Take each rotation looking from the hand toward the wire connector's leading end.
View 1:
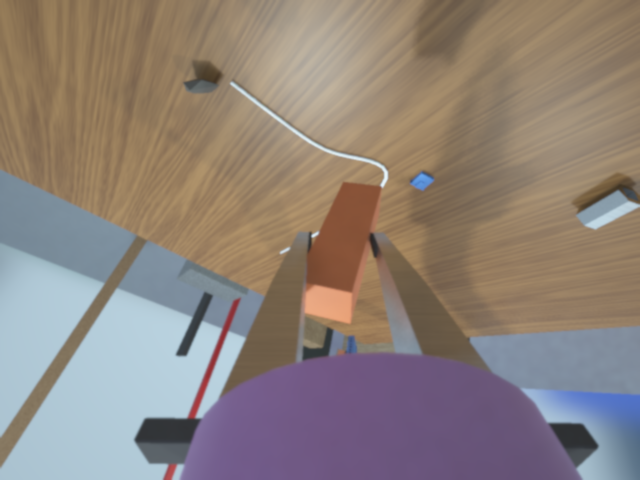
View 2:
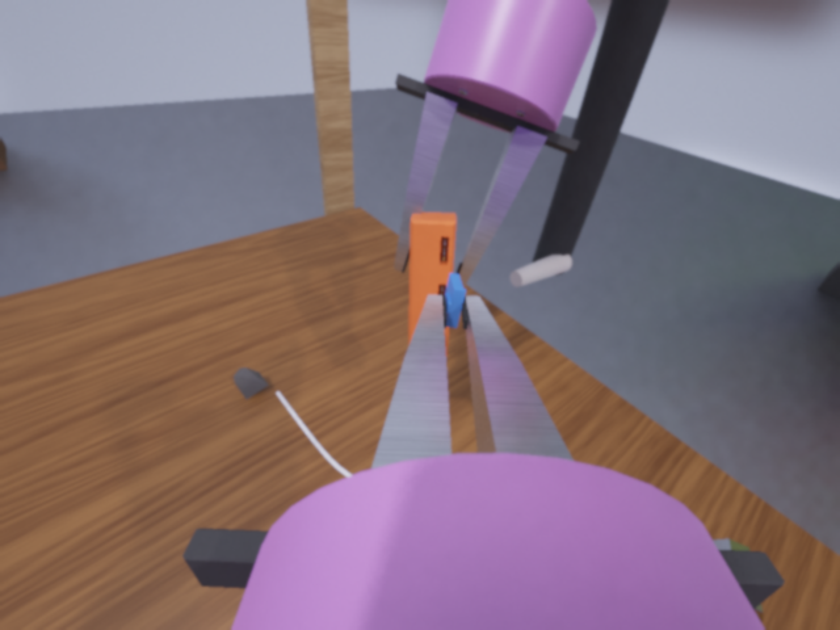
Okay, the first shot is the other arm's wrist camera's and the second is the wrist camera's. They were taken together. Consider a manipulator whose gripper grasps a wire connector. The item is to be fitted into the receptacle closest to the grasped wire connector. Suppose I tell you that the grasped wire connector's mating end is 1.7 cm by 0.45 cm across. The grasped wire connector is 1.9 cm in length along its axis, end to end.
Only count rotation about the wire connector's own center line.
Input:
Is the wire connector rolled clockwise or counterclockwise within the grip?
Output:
clockwise
